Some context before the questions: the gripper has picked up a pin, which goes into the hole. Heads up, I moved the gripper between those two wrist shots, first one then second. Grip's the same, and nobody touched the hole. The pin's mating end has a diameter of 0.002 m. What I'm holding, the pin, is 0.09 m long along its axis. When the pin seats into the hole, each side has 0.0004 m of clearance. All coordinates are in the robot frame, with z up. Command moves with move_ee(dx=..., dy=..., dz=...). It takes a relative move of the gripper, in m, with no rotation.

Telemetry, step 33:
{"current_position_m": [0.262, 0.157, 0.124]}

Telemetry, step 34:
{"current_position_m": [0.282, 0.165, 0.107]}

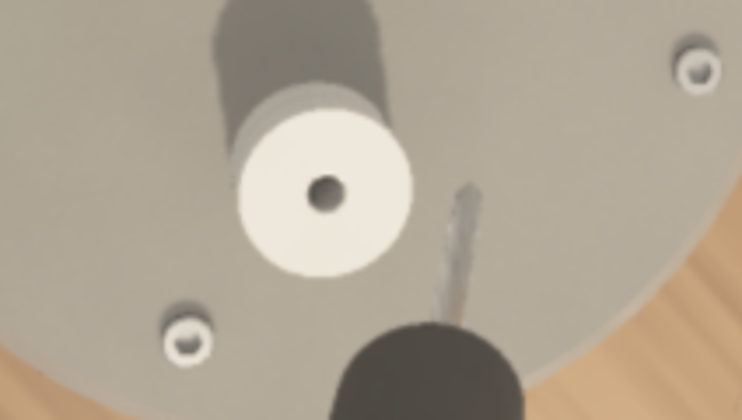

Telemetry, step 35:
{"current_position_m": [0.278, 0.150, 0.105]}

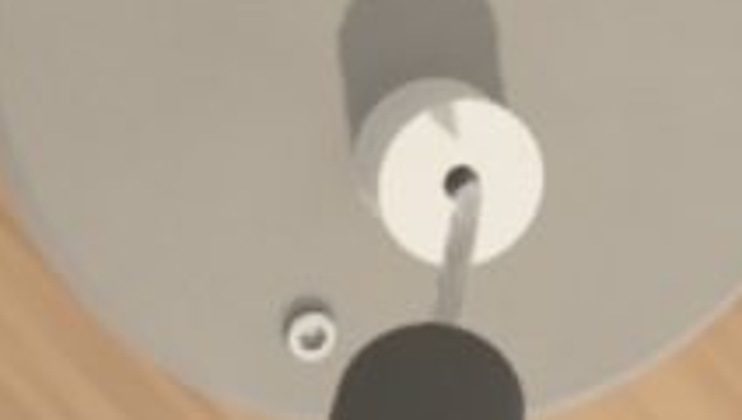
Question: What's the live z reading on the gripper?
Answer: 0.105 m

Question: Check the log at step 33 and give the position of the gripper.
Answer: [0.262, 0.157, 0.124]

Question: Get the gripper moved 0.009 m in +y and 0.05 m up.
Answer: move_ee(dx=0.000, dy=0.009, dz=0.050)
